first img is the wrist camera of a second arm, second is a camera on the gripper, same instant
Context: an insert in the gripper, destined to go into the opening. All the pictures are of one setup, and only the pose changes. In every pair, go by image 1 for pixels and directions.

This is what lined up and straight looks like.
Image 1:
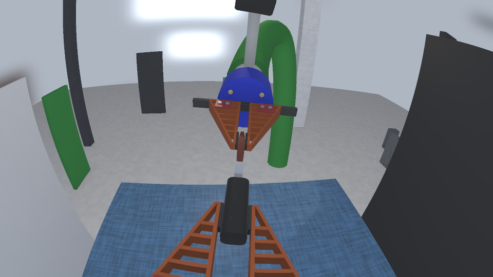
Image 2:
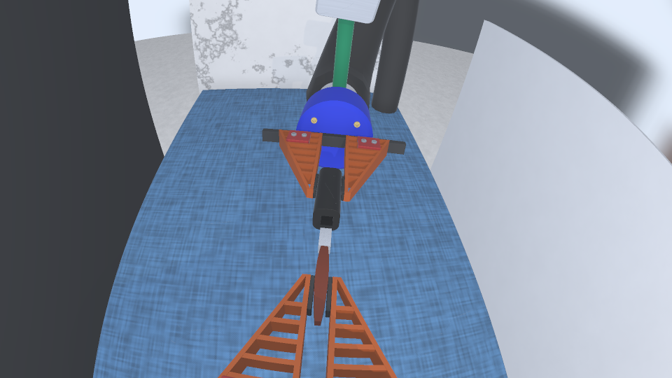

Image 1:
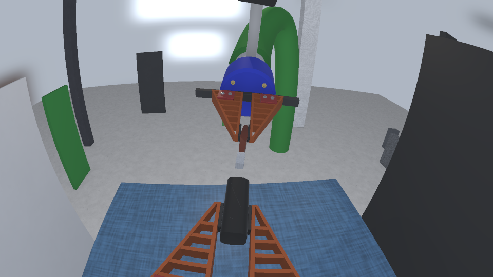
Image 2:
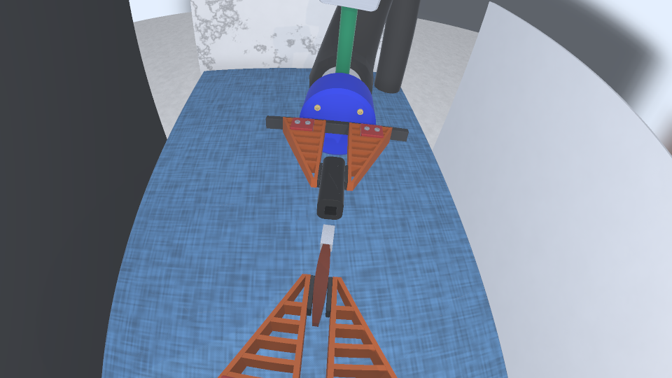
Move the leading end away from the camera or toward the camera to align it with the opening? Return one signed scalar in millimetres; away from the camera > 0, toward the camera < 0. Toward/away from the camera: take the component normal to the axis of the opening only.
+3.1

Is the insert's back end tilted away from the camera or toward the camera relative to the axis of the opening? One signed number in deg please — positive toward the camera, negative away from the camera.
0
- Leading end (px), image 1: (239, 166)
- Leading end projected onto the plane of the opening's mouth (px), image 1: (237, 182)

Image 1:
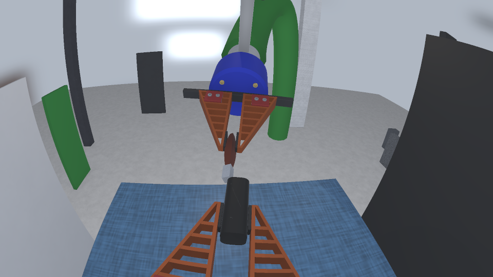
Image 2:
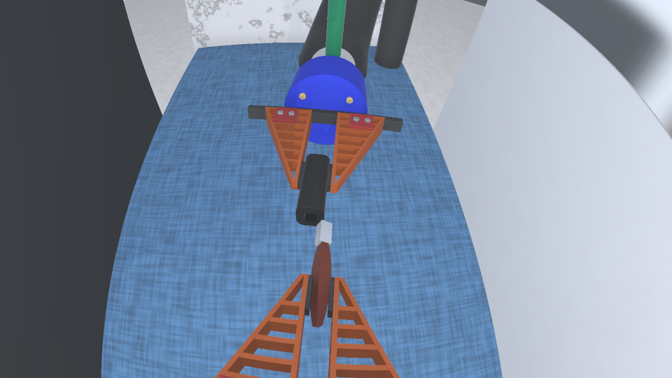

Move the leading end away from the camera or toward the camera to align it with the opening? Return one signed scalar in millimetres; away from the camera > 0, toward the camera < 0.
+0.3
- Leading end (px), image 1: (227, 179)
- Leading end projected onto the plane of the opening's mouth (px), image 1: (226, 183)
